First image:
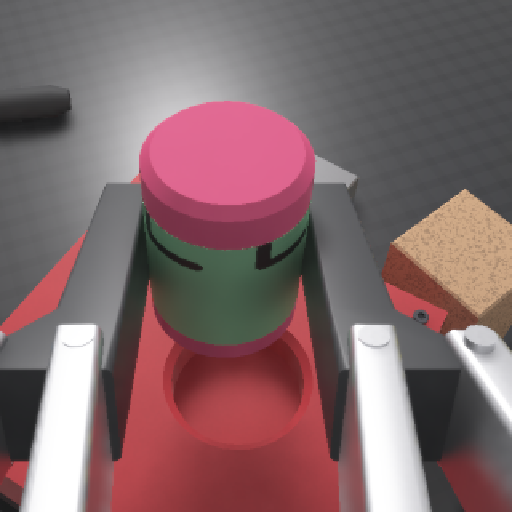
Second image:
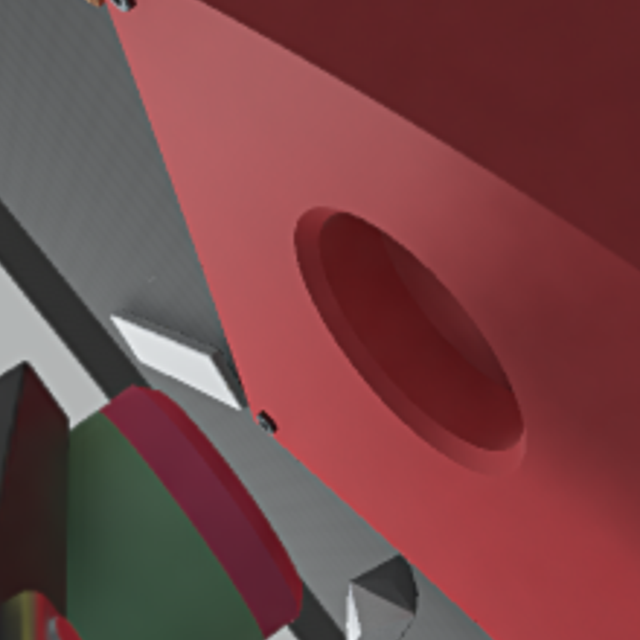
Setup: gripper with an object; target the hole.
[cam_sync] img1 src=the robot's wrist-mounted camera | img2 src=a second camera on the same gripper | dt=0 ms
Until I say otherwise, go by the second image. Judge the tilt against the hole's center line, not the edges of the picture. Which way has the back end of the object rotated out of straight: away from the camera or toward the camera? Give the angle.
Away from the camera, 5°
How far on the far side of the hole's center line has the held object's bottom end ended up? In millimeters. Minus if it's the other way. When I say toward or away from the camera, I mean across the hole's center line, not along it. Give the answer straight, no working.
7.1
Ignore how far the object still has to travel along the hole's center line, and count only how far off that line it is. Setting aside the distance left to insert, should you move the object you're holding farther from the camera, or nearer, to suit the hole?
Nearer
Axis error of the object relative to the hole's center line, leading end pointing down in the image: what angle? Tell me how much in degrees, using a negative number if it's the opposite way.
3
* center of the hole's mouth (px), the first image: (237, 377)
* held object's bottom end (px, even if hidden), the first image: (224, 302)
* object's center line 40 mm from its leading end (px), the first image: (227, 169)
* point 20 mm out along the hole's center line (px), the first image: (238, 337)
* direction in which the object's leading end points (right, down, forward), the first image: [-0.01, 0.66, 0.75]
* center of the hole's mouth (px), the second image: (405, 345)
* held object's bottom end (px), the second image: (228, 491)
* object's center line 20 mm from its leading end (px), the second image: (82, 597)
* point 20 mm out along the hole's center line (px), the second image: (270, 455)
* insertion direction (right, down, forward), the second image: [0.78, -0.62, 0.09]
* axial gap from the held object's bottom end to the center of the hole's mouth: 24.6 mm
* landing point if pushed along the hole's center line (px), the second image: (388, 360)
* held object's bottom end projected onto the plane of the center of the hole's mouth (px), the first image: (224, 354)
